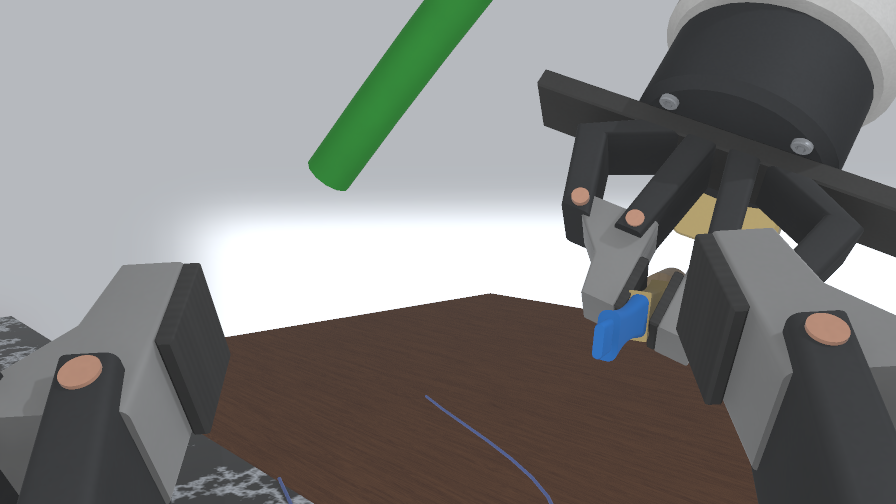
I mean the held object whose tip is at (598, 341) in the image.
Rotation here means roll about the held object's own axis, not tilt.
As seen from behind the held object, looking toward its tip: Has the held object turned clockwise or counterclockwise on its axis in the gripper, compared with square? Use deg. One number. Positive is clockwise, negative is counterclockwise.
+16
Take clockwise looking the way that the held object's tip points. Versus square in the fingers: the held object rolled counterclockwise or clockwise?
clockwise
